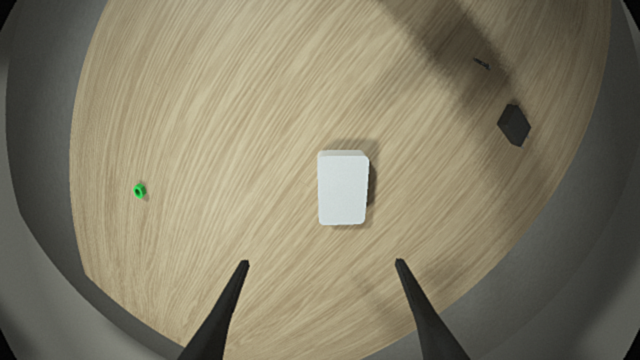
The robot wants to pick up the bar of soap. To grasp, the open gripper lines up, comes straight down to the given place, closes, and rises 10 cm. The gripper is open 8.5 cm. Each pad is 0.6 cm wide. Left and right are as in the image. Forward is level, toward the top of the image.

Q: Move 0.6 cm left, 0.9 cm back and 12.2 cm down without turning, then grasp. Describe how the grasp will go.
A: A finger hits the bar of soap on the way in.

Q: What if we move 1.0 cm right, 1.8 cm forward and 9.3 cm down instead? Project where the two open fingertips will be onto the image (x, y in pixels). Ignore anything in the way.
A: (285, 176) and (378, 175)

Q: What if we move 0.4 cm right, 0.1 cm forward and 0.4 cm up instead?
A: (254, 267) and (404, 264)

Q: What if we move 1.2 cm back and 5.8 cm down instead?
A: (270, 225) and (373, 224)

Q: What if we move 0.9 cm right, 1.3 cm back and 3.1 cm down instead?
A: (275, 247) and (392, 245)

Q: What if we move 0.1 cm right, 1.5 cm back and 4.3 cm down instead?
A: (267, 239) and (377, 238)

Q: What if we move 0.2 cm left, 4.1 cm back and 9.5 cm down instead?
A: (278, 228) and (360, 227)

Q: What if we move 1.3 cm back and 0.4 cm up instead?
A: (251, 281) and (392, 280)
